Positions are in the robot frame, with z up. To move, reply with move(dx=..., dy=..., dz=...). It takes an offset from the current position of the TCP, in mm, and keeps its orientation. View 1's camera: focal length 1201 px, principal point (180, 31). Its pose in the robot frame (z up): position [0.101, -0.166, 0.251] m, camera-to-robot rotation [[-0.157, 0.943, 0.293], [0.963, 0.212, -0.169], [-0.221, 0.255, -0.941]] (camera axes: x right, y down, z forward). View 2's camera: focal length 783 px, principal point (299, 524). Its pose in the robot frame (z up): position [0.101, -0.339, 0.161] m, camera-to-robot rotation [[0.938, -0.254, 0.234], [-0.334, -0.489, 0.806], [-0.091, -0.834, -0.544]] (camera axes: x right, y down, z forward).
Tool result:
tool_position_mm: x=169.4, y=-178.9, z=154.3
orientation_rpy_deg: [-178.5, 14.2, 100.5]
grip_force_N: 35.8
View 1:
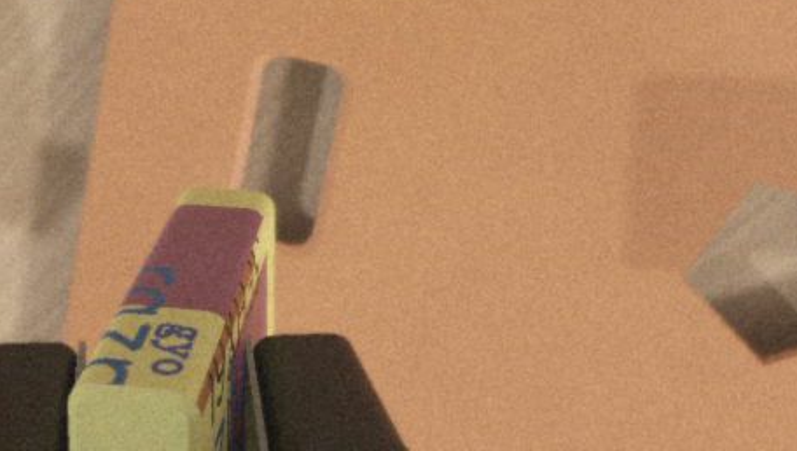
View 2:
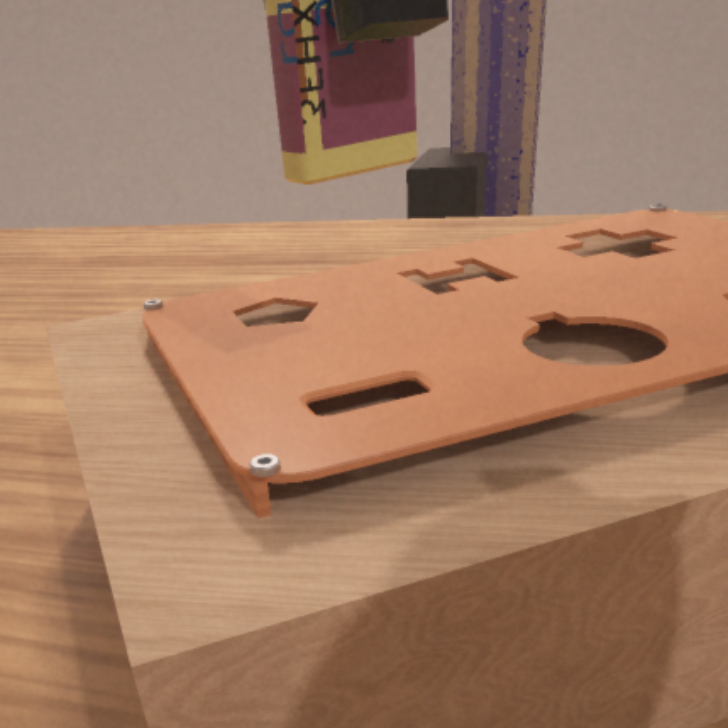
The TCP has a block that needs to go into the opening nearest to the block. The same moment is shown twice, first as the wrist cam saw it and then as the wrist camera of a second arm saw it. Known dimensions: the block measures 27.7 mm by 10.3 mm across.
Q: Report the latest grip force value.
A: 35.8 N
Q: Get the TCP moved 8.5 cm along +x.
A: move(dx=85.0, dy=0.0, dz=0.0)
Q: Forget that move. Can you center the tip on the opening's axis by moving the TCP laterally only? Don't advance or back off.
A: move(dx=1.2, dy=-0.1, dz=0.0)
